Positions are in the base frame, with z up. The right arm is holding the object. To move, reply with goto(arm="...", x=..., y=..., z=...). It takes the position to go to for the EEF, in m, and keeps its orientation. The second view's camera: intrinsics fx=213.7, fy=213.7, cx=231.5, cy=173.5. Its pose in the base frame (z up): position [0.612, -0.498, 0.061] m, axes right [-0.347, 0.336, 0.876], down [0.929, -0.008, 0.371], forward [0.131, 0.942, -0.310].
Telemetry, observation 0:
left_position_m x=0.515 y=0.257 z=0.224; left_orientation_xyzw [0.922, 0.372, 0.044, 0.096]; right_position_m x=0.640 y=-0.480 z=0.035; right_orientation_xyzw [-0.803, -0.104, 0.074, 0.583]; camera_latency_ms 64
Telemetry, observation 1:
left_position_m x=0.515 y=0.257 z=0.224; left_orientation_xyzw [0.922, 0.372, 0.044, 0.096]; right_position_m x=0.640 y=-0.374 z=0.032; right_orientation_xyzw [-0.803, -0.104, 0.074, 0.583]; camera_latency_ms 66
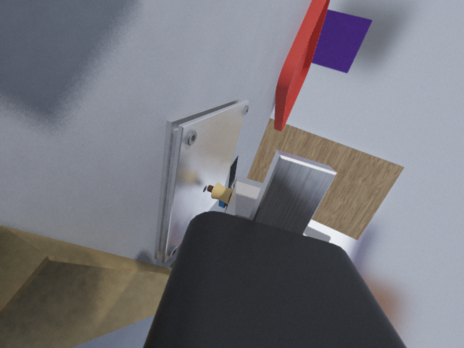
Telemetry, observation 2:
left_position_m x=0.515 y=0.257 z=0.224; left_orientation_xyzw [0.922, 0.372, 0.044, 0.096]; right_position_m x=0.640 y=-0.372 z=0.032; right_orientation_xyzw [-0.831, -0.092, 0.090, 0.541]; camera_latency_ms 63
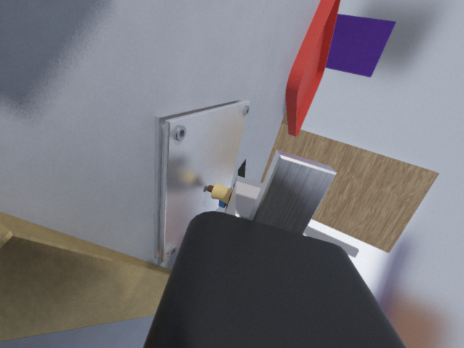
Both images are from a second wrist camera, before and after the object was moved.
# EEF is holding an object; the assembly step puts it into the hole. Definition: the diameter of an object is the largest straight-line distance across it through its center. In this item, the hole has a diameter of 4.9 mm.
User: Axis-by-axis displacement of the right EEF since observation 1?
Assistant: x=0.000 y=0.002 z=0.000
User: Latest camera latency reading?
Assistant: 63 ms
